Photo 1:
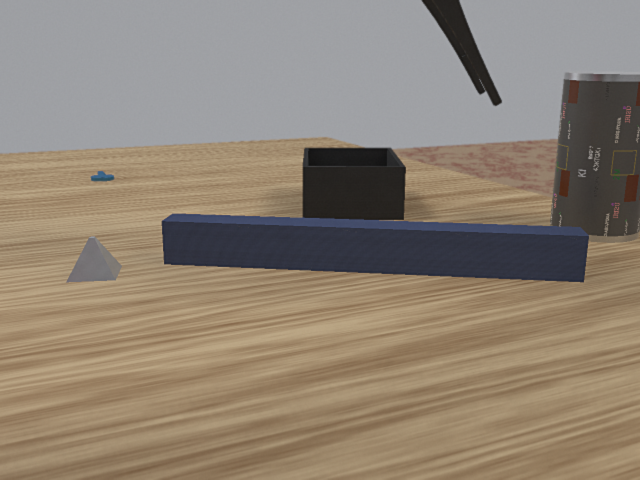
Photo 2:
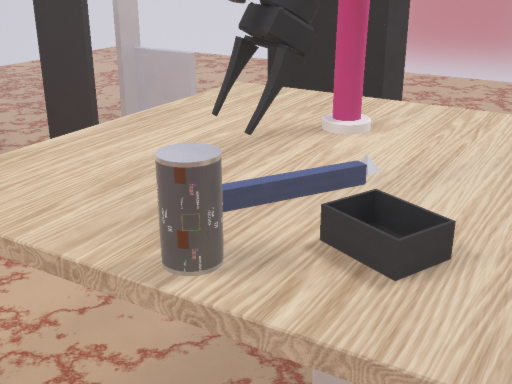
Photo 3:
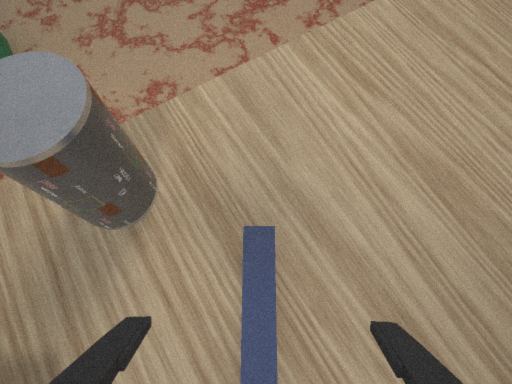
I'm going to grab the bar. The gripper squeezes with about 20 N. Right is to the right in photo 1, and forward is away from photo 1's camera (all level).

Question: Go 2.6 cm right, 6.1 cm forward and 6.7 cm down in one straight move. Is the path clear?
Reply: Yes.
